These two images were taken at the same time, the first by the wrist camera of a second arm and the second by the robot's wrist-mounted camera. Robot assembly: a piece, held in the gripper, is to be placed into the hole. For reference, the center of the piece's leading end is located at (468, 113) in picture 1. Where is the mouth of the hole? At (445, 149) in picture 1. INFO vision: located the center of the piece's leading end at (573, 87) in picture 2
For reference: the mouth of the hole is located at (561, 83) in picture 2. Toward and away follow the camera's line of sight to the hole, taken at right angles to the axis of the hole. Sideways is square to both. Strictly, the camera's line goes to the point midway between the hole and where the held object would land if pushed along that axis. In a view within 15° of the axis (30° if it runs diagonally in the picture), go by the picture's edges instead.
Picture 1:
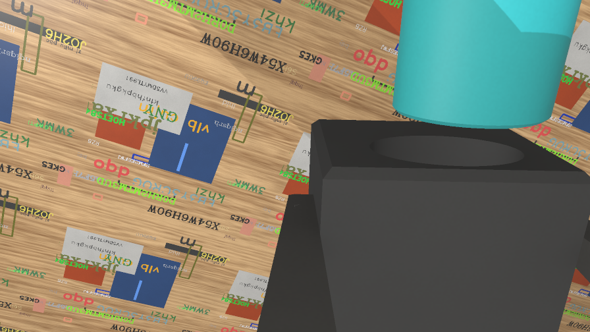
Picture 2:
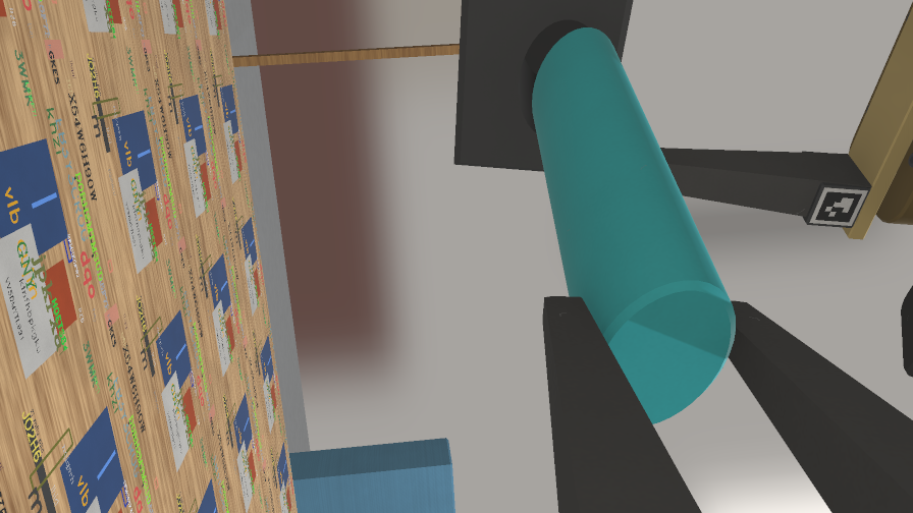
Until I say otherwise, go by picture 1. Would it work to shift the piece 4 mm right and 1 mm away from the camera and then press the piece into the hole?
Not yet. That move goes the wrong way. Swing the piece's tail end 5° away from the camera, pivoting on its tip. Roll it 6° counterclockwise, as seen from its tail end. Move the piece 4 mm left and 1 mm away from the camera. Then guide it straight in.
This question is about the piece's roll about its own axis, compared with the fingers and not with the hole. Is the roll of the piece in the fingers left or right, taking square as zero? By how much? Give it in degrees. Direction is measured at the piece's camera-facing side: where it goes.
6° left
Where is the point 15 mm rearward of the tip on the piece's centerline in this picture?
(479, 52)
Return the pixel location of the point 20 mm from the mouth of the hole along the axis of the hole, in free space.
(456, 72)
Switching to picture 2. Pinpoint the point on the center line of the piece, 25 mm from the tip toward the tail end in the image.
(586, 128)
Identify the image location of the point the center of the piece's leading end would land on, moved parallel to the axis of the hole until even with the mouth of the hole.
(572, 73)
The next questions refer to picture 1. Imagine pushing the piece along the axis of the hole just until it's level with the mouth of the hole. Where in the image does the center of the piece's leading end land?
(462, 153)
